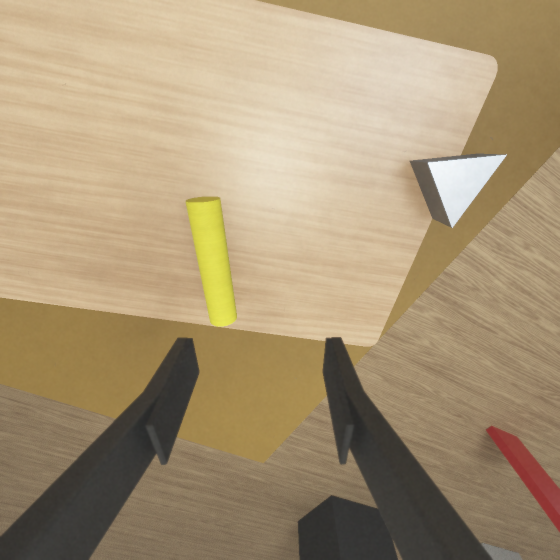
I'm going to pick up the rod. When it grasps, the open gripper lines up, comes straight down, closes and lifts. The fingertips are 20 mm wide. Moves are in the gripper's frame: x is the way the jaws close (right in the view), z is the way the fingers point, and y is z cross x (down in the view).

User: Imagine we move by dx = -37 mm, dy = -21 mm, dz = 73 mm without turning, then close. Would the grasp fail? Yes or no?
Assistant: Yes

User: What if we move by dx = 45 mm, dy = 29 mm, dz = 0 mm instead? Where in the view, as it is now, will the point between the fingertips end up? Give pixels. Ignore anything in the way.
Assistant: [354, 399]

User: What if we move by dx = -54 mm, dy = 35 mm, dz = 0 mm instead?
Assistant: [155, 407]

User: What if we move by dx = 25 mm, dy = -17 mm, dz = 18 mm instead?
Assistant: [315, 300]
